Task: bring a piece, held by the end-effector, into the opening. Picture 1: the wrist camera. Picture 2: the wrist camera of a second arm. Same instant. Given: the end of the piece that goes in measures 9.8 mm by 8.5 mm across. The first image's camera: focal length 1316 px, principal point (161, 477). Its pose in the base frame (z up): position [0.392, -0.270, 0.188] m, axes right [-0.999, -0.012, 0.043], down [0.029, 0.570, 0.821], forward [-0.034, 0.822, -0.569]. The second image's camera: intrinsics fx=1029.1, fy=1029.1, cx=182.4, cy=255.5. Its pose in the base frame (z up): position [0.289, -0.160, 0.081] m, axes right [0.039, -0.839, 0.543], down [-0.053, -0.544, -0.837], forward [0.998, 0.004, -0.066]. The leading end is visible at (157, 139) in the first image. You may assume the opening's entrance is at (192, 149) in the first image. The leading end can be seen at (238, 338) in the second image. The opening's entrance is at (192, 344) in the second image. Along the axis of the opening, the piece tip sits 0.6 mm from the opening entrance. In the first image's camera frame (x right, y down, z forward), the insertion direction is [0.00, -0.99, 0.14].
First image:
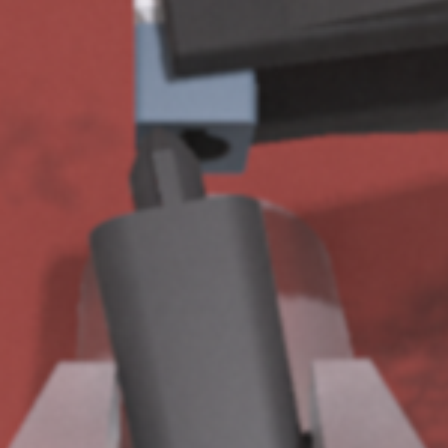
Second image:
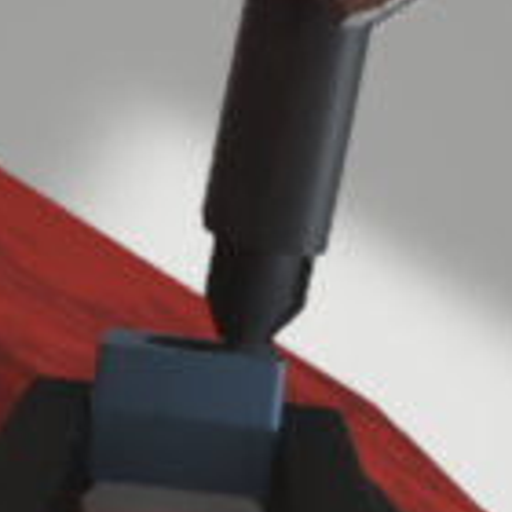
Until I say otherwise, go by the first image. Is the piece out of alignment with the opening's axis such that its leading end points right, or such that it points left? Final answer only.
Left
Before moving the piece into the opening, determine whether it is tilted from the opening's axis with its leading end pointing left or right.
Left
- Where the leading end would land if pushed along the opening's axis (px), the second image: (237, 344)
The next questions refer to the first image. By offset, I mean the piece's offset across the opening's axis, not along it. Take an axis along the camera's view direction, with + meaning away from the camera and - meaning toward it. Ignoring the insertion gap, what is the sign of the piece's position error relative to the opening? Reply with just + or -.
-
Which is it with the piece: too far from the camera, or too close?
Too close to the camera, 4.4 mm.
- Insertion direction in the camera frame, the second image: [-0.11, 0.99, 0.03]
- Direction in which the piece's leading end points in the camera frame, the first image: [-0.18, -0.96, 0.21]
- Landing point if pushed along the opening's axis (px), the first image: (157, 134)
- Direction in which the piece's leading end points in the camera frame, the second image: [-0.18, 0.96, 0.20]
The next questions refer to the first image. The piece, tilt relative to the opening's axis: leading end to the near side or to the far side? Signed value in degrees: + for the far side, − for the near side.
+4
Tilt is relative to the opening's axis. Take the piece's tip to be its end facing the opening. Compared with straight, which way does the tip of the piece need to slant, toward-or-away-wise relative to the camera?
Toward the camera
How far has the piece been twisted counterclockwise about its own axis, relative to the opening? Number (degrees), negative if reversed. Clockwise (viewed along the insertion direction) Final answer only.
+3
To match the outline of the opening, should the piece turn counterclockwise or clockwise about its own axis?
Clockwise
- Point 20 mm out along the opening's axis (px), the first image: (193, 314)
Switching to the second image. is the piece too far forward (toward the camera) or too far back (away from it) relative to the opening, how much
too far back, 4.2 mm
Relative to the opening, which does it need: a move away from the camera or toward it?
toward
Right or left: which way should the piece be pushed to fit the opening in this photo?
It should be pushed to the left.
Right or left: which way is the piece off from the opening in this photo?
It's off to the right.
